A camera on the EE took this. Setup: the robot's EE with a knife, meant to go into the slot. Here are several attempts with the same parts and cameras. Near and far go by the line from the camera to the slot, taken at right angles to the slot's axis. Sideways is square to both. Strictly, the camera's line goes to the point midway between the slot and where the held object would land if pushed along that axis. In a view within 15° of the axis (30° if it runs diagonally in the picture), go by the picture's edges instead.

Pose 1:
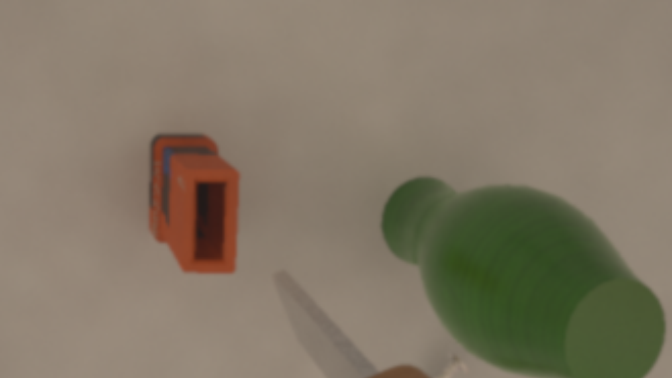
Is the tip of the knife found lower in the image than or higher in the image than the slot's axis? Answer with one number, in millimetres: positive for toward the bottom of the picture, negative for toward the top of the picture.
4.7
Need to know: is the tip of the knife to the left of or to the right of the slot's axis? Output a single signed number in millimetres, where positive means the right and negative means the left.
6.2
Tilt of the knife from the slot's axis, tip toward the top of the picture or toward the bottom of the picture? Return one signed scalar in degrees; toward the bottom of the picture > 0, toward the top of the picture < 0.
0

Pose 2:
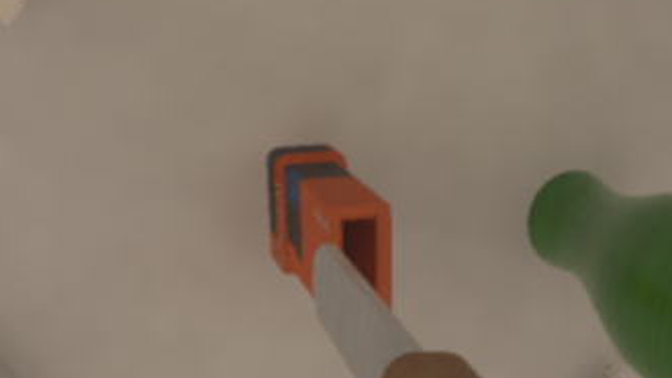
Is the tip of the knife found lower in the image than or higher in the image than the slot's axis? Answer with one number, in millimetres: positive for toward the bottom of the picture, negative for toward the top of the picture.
0.3
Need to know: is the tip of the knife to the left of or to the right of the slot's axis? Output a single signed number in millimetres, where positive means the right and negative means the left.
-8.3
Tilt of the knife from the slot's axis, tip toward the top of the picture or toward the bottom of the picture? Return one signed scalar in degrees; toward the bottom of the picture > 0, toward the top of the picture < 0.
1

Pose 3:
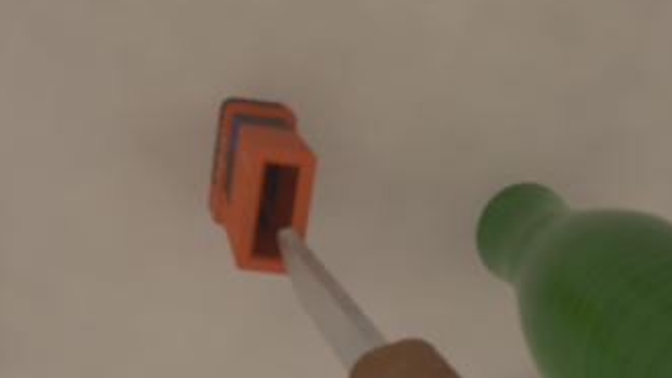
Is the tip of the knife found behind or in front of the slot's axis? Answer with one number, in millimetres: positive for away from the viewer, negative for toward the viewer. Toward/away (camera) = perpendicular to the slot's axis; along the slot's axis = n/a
6.3
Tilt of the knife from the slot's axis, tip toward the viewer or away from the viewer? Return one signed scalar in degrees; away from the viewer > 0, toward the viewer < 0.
-3

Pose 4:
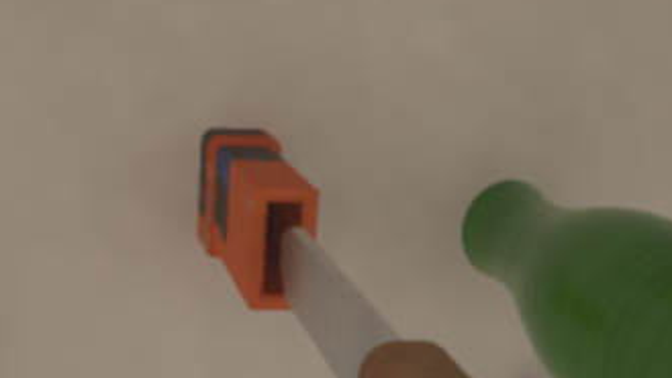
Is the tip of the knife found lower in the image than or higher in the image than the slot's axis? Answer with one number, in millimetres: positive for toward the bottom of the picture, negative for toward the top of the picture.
0.0
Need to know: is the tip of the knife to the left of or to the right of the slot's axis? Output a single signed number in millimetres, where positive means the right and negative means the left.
0.0
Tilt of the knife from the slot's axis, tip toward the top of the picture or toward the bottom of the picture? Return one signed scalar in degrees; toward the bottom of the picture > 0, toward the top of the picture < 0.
0
